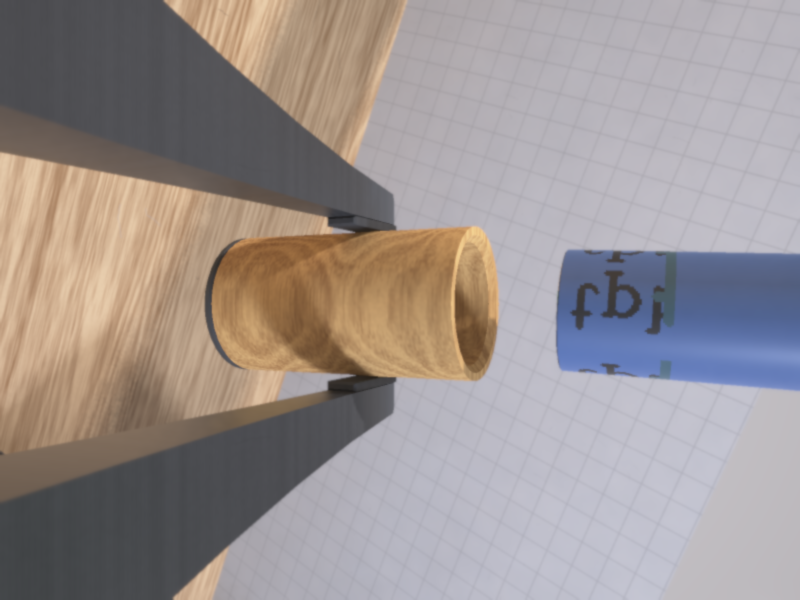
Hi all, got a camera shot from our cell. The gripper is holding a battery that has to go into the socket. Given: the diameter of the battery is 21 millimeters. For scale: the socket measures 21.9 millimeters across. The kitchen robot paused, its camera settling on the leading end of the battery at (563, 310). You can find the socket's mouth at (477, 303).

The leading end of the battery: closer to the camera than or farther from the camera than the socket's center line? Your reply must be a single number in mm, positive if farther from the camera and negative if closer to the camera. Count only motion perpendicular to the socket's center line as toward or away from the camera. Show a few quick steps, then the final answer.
Leading end at (563, 310), socket at (477, 303)
Gap along the axis ≈ 14.3 mm
Pushed straight in, it lands at (484, 309)
Its miss has a component of 6.8 px farther from the camera
Scale that way ≈ 1.67 px/mm
Offset = 6.8 / 1.67 = 4.1 mm
=> 4.1

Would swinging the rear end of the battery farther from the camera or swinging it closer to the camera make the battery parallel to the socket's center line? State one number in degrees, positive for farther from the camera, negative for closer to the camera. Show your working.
If it were straight, the battery would be seen about 80° from end-on
It's seen about 83° from end-on
Its rear end leans 83 - 80 = 3° farther from the camera, so its leading end points closer to the camera
=> -3

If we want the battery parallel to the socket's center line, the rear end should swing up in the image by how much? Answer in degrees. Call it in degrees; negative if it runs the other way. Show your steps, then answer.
Leading end at (563, 310)
30 mm back along its center line: (760, 320)
If it were straight, that would be at (762, 310)
The difference has a component of 9.5 px down in the image
At about 6.46 px/mm, that's 9.5 / 6.46 = 1.5 mm
Its rear end leans asin(1.5 / 30) = 3° that way, so its leading end points up in the image
=> 3

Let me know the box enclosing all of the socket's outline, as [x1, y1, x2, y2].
[457, 241, 494, 365]

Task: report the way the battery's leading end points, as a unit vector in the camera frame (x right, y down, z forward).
[-0.93, -0.05, 0.37]

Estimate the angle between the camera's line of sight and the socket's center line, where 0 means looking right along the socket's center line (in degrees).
72°

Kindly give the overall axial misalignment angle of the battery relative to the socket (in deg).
4°
